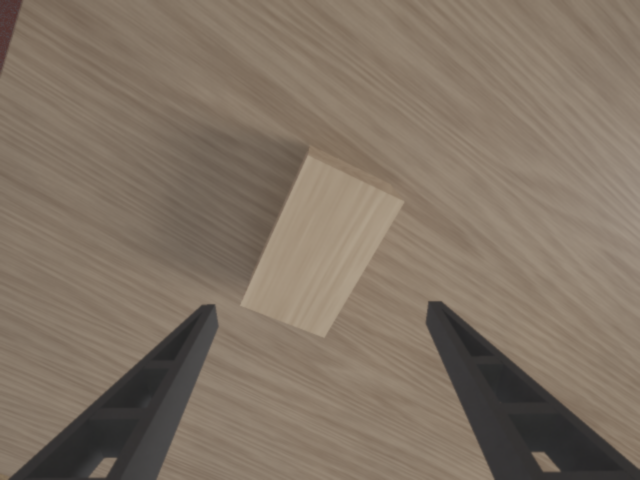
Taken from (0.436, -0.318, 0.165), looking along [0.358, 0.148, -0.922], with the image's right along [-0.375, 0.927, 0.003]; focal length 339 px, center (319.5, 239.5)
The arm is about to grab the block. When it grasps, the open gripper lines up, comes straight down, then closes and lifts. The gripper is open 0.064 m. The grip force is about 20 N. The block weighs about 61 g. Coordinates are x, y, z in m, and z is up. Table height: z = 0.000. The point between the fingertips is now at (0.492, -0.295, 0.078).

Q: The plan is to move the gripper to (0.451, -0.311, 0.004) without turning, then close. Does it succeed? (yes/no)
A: no

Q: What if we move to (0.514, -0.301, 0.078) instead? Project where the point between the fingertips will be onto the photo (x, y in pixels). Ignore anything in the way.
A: (277, 360)

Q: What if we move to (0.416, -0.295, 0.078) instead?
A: (449, 52)
